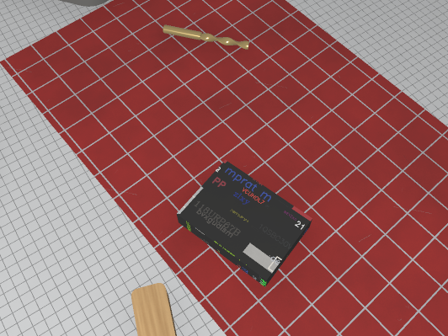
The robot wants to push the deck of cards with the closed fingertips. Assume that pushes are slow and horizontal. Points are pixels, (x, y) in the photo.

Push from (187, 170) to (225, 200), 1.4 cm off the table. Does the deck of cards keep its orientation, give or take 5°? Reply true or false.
true
